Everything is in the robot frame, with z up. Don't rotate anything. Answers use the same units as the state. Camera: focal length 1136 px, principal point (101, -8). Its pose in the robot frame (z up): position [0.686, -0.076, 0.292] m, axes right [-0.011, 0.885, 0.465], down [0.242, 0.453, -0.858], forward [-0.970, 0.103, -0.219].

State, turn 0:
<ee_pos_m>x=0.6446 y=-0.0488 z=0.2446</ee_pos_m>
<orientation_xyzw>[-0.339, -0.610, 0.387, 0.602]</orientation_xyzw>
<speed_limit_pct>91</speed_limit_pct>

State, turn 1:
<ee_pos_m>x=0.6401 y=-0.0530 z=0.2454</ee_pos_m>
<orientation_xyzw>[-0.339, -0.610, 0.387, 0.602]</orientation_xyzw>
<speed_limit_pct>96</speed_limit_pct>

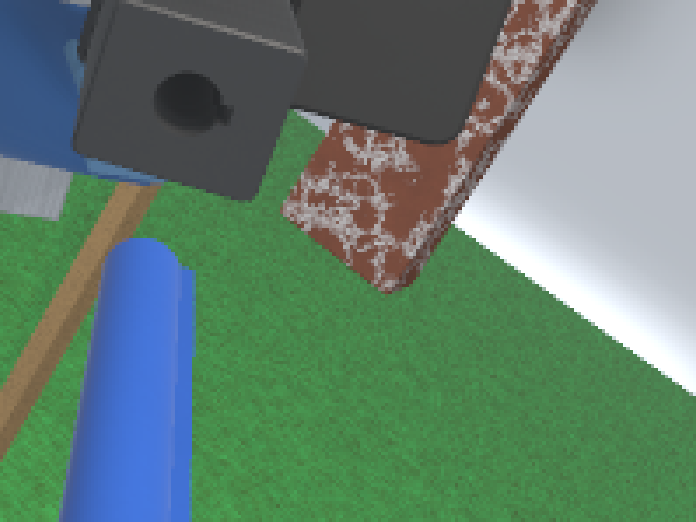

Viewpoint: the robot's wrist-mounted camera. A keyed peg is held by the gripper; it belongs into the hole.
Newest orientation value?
[-0.339, -0.610, 0.387, 0.602]

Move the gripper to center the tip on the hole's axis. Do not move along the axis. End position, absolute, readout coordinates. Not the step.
x=0.6408 y=-0.0518 z=0.2528

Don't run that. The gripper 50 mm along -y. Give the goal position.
x=0.6401 y=-0.1030 z=0.2454
